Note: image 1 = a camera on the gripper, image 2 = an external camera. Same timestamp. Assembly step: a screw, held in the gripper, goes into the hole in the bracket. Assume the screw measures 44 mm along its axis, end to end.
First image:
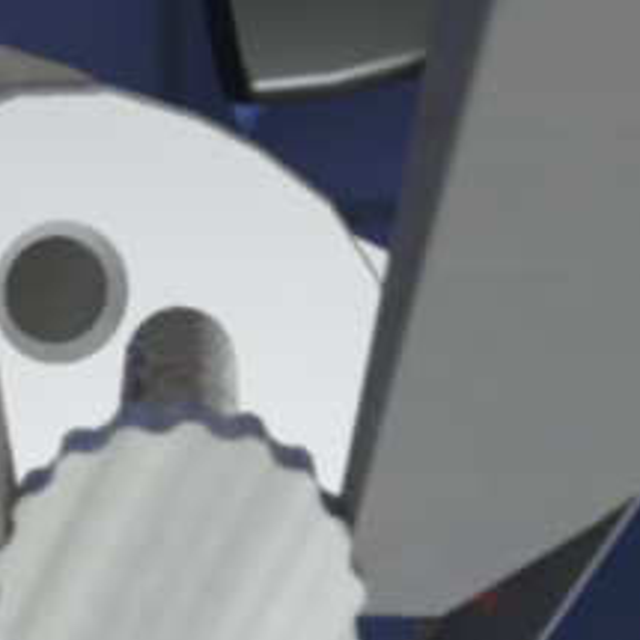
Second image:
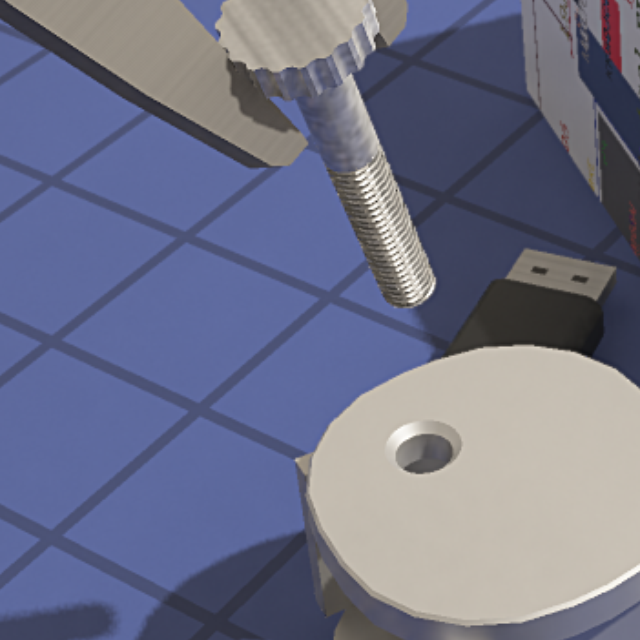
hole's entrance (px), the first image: [60, 293]
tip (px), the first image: [179, 360]
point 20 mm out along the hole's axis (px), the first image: [154, 355]
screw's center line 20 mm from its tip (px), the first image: [178, 454]
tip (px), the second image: [409, 286]
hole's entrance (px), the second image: [423, 446]
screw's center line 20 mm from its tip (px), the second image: [359, 171]
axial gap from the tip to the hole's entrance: 22.5 mm
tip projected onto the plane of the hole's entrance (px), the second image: [426, 442]
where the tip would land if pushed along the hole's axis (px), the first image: [71, 290]
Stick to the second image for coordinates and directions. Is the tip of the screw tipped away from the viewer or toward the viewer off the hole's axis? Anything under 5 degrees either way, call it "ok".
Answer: away
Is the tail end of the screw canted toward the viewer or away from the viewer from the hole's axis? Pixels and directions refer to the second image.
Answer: toward
